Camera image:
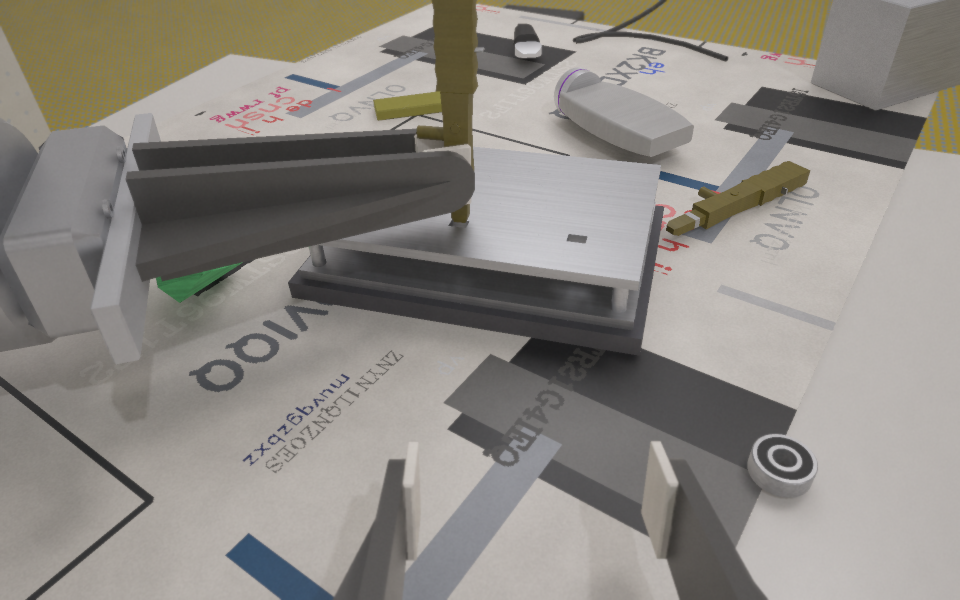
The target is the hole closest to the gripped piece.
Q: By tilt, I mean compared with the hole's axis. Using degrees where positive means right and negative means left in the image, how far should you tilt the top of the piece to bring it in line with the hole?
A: -2°
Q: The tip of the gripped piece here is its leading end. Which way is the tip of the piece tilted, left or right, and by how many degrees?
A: Left, 2 degrees
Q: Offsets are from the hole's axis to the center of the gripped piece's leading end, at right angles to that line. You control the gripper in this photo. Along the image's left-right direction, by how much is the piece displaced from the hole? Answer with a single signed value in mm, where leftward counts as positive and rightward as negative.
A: -1 mm
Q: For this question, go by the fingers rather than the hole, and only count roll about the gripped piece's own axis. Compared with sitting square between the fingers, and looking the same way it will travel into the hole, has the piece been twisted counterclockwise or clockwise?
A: clockwise
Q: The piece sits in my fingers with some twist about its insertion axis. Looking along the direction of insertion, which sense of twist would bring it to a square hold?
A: Counterclockwise
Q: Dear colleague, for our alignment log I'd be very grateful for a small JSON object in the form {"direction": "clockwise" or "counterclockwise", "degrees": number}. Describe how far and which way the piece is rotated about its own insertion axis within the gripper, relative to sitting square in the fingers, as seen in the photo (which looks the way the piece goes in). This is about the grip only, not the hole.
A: {"direction": "clockwise", "degrees": 28}
